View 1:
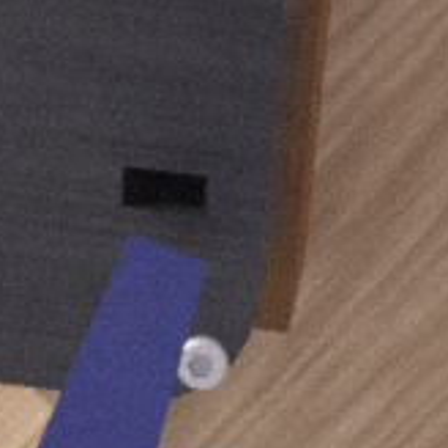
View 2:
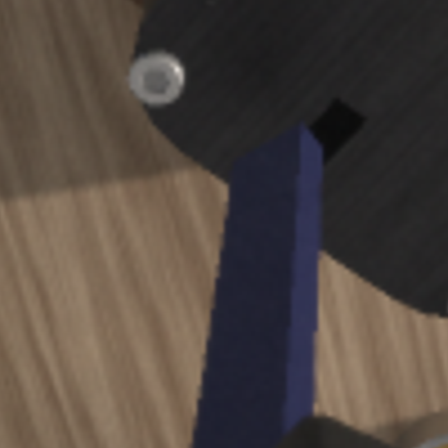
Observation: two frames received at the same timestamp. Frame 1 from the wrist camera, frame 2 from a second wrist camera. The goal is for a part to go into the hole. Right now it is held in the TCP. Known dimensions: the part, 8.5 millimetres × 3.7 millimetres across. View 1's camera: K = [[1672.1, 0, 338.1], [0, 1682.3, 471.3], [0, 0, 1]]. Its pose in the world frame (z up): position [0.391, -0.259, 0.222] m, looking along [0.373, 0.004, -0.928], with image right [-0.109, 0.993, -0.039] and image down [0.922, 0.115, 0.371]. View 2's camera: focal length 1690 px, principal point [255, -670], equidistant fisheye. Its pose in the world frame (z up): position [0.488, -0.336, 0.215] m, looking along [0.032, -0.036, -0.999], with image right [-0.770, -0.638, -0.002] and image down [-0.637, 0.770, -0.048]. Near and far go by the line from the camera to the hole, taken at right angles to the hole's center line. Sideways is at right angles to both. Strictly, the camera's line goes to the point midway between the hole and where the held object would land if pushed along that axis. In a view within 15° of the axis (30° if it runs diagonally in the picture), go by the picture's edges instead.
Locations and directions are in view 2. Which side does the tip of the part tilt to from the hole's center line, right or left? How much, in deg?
3 deg right

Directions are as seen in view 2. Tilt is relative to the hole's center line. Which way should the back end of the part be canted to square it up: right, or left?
It should be canted right.

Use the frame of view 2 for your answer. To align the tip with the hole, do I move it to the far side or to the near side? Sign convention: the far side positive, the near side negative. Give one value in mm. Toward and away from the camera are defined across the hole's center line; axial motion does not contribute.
3

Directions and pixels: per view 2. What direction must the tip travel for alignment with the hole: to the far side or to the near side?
far side

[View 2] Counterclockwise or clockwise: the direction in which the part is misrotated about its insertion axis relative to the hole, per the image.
clockwise

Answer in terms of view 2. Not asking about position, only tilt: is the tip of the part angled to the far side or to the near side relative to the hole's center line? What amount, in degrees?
0 deg
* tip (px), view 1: [163, 263]
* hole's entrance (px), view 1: [163, 191]
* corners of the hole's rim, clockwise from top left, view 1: [123, 166], [207, 175], [204, 216], [120, 206]
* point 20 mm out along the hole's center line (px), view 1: [135, 236]
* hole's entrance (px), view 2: [324, 137]
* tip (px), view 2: [277, 155]
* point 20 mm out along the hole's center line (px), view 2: [332, 220]
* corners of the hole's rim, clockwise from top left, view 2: [336, 97], [368, 119], [313, 177], [281, 155]
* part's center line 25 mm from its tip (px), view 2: [267, 271]
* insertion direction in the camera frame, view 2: [0.00, 0.05, 1.00]
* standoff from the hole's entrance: 9 mm
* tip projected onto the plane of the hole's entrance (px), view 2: [276, 119]
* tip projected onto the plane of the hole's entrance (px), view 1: [174, 242]

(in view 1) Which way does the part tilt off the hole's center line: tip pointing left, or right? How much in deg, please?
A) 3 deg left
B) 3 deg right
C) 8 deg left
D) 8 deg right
A
